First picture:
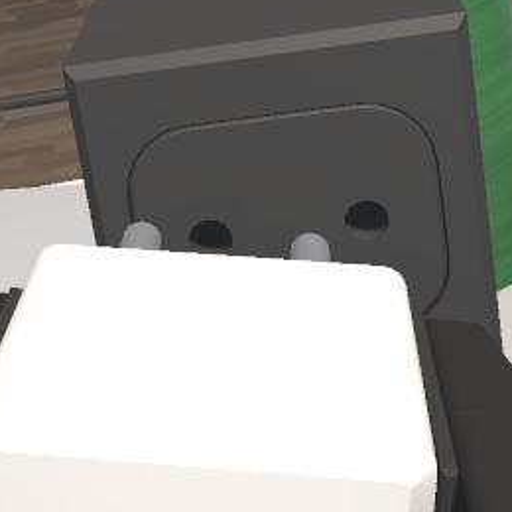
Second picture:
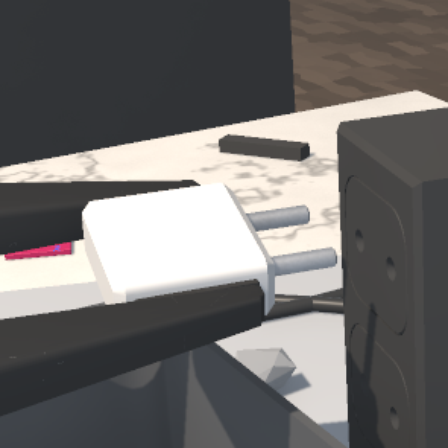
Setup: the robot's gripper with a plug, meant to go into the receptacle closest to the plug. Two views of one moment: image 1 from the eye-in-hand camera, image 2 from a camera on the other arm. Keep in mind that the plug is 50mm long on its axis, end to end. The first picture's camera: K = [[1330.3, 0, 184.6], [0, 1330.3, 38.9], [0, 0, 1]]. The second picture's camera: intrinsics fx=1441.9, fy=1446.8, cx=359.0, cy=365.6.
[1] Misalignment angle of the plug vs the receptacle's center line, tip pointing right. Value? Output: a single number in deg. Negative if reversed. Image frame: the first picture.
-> +1
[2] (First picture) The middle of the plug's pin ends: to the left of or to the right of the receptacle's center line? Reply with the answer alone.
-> left
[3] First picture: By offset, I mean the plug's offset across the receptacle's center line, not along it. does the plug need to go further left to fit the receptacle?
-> no
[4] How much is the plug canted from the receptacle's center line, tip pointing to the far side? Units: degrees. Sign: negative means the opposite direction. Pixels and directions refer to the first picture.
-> 0
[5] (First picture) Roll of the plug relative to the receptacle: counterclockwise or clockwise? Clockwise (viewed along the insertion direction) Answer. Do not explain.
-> clockwise
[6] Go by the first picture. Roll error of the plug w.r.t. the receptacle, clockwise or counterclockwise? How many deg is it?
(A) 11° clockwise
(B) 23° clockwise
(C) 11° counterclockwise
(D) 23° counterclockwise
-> A
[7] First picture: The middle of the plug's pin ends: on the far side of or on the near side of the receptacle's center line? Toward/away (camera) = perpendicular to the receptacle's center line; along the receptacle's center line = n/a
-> near side
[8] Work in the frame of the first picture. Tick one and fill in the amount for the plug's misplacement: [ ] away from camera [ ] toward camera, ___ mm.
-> Toward camera, 2.9 mm
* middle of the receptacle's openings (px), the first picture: (288,230)
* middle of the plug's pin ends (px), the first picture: (226,243)
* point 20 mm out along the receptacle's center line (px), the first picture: (290,309)
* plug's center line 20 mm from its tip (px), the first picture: (215,330)
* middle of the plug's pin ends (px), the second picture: (320,234)
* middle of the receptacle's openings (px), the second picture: (374,254)
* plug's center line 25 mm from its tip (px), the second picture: (212,251)
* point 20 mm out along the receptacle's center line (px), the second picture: (289,268)
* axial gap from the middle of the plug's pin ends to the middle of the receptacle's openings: 1.02 cm
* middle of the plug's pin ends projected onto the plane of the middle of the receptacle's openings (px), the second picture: (363,227)
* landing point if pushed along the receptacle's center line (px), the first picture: (228,207)
